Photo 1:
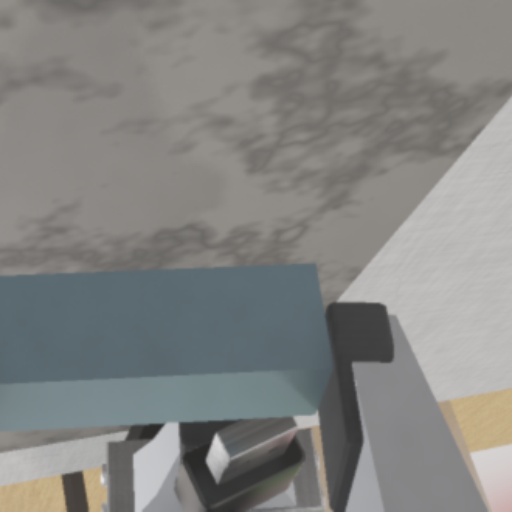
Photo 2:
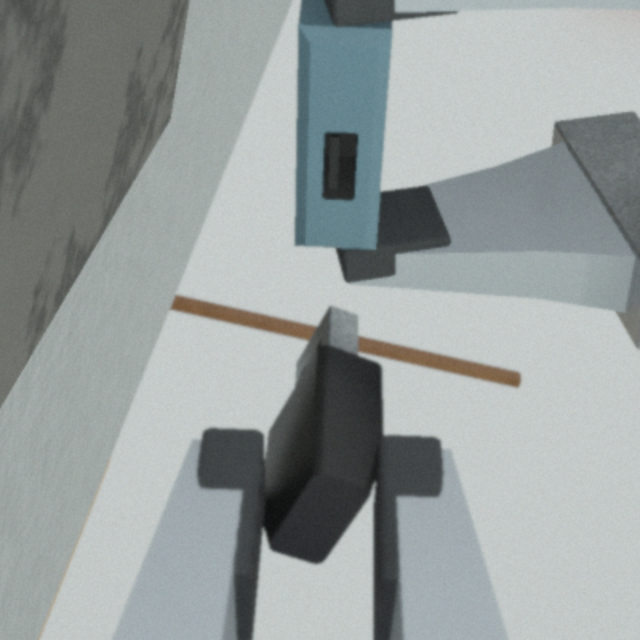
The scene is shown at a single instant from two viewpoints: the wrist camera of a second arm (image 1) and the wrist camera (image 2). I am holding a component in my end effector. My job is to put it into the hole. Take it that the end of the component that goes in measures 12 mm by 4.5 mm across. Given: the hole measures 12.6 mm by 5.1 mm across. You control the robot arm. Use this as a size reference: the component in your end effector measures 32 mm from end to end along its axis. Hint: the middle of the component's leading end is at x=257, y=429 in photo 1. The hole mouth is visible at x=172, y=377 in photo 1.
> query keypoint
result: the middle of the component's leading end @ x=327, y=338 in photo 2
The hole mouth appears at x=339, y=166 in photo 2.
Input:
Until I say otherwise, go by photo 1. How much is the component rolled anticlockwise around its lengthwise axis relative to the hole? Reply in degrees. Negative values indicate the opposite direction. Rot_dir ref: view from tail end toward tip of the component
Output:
-22
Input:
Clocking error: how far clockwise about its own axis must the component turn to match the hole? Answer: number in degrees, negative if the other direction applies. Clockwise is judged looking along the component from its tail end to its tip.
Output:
-22
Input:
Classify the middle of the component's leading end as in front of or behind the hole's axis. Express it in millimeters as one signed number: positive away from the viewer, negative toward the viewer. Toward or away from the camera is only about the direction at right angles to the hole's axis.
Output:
4.5
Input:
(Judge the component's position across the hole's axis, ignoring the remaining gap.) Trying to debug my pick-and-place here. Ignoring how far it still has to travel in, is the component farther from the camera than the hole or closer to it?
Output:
Farther
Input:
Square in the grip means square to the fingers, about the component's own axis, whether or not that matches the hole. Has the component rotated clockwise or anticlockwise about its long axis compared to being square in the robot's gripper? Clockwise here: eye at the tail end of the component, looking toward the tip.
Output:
clockwise
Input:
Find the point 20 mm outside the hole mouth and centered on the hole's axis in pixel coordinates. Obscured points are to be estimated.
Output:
x=166, y=432
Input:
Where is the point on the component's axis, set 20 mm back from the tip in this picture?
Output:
x=237, y=473
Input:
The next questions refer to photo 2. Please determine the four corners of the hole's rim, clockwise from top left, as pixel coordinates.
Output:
x=324, y=131, x=358, y=132, x=354, y=200, x=321, y=199
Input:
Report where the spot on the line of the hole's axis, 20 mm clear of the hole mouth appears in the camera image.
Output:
x=336, y=251
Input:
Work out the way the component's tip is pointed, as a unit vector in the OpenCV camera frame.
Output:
[0.01, -0.54, 0.84]
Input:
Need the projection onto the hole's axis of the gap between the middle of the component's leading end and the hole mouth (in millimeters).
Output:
22.9
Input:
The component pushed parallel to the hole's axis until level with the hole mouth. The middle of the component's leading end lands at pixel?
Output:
x=331, y=236
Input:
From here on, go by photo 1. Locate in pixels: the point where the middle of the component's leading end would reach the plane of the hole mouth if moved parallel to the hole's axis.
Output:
x=275, y=366
